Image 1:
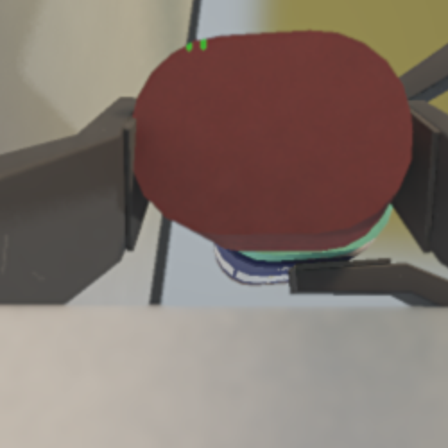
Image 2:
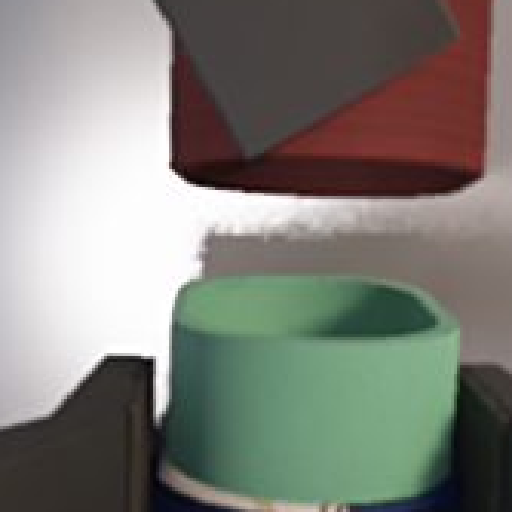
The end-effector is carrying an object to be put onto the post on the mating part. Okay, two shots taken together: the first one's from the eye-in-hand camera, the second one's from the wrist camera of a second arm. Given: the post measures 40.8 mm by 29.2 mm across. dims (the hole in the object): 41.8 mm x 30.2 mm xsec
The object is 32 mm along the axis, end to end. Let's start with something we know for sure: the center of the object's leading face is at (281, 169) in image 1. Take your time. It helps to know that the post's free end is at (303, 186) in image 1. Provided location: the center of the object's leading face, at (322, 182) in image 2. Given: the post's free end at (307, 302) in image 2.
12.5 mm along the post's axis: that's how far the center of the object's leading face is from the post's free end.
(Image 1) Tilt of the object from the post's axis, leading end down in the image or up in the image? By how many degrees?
Up, 1°
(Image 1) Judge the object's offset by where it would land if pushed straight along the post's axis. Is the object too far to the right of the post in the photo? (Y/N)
N
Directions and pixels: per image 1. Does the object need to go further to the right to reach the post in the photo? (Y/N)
Y
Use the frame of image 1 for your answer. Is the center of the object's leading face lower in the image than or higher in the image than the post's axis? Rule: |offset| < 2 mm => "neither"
neither
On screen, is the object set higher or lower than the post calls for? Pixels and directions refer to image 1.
higher
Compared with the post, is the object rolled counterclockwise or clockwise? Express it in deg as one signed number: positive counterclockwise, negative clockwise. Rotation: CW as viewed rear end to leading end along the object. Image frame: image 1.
-4
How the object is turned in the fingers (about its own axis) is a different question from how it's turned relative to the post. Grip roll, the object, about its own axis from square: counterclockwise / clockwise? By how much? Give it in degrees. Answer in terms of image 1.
0°
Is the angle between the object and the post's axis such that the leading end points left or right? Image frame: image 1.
Right
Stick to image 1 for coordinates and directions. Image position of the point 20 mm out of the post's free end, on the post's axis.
(316, 166)
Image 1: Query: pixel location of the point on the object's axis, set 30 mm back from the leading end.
(267, 130)
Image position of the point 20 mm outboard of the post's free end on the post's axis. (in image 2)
(316, 113)
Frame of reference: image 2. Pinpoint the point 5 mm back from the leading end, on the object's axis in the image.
(323, 137)
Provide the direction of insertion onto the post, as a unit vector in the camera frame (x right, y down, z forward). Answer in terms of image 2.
[-0.03, 0.98, 0.19]
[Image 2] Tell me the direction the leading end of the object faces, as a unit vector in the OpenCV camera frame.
[-0.03, 1.00, 0.03]
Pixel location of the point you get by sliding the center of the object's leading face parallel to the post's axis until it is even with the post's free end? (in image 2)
(316, 293)
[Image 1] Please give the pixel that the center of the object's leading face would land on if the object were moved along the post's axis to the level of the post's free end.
(277, 181)
